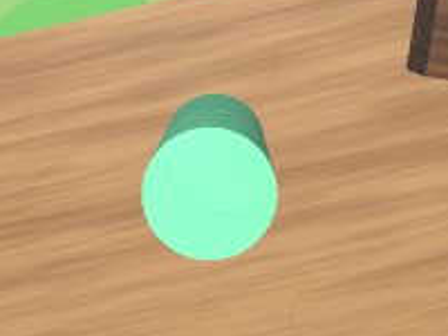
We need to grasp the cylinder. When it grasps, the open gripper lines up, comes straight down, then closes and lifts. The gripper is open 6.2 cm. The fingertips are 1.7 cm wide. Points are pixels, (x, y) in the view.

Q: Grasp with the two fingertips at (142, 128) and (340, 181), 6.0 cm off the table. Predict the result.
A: It's held firmly, and lifts cleanly.
